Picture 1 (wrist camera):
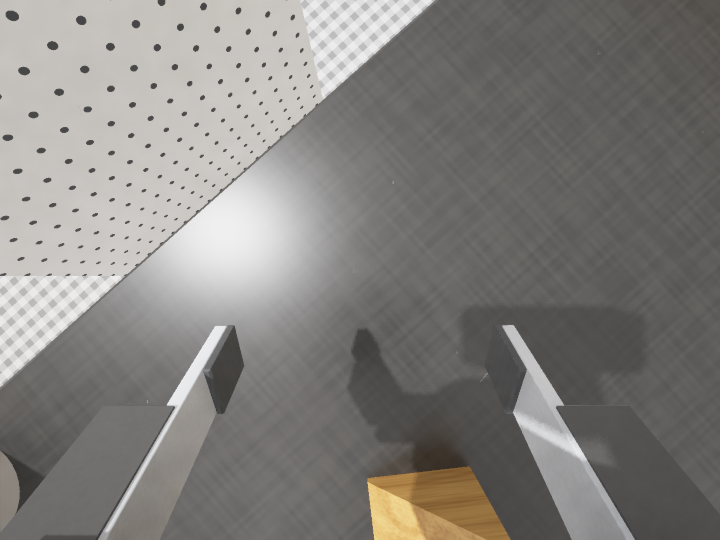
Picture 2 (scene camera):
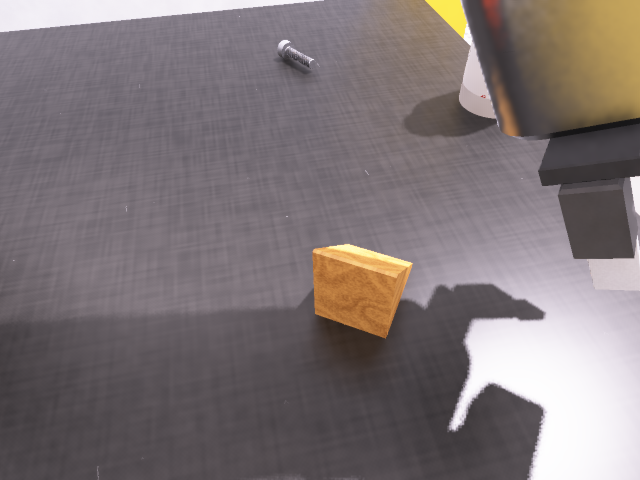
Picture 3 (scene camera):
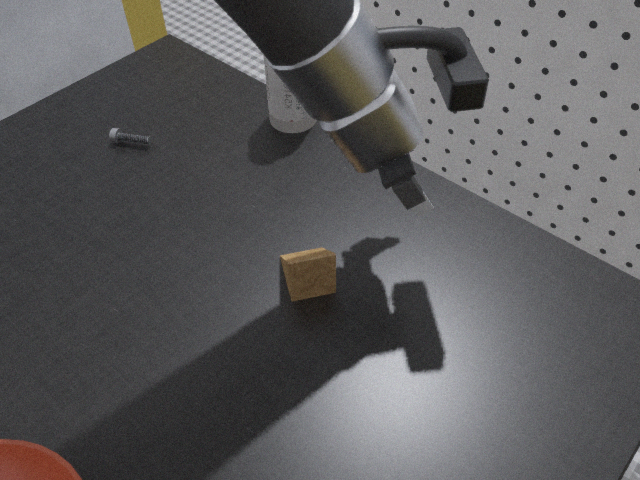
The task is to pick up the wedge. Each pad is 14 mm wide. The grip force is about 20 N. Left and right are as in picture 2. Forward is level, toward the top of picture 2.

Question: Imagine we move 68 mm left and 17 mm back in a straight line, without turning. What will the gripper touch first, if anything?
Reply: Nothing
